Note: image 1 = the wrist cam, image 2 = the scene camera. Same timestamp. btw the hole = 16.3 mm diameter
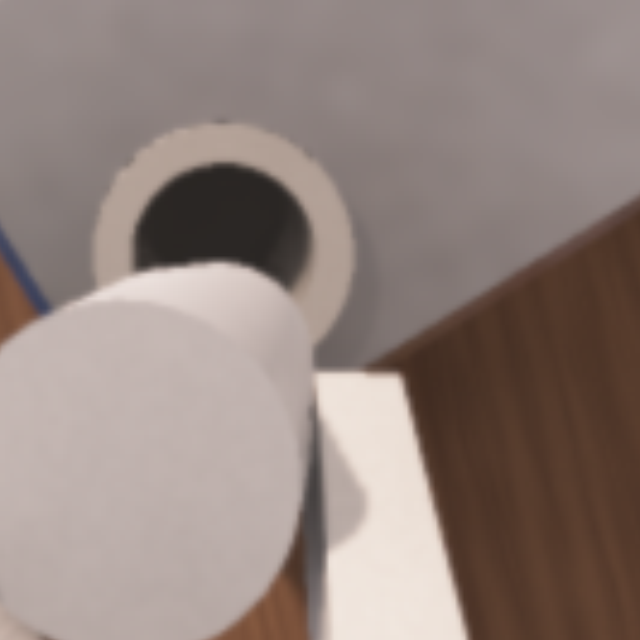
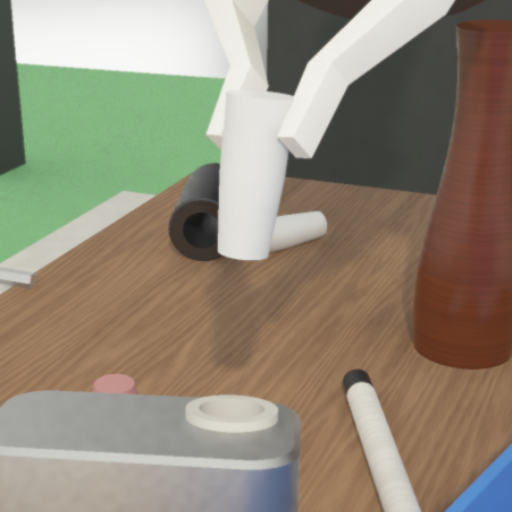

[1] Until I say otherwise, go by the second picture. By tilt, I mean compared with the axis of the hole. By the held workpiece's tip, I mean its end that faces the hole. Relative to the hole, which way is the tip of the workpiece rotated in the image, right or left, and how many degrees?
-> Left, 5 degrees
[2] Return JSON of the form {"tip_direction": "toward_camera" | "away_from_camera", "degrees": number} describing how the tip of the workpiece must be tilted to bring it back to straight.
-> {"tip_direction": "toward_camera", "degrees": 7}
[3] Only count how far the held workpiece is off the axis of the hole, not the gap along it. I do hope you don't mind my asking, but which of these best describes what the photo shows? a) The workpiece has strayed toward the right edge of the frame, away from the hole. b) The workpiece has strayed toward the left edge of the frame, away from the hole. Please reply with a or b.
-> a
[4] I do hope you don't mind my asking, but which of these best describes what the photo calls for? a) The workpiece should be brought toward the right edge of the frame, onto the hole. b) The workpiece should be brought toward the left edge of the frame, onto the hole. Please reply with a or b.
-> b
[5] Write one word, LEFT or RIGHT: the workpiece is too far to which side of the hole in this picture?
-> RIGHT
